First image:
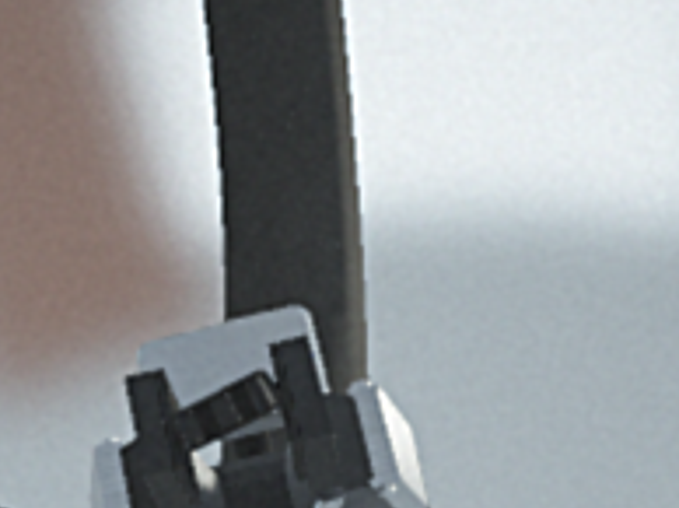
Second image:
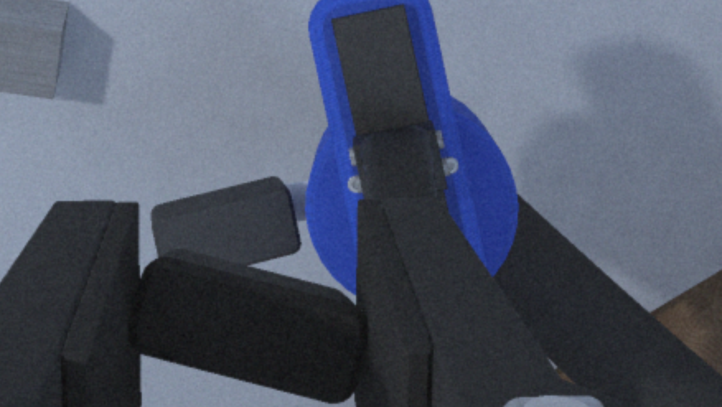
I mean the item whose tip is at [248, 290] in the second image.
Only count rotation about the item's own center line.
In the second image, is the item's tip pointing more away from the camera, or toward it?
away
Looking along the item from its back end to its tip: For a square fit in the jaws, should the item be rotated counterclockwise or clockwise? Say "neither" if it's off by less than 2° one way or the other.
counterclockwise
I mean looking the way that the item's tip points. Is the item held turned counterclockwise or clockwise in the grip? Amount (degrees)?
clockwise, 14.7°
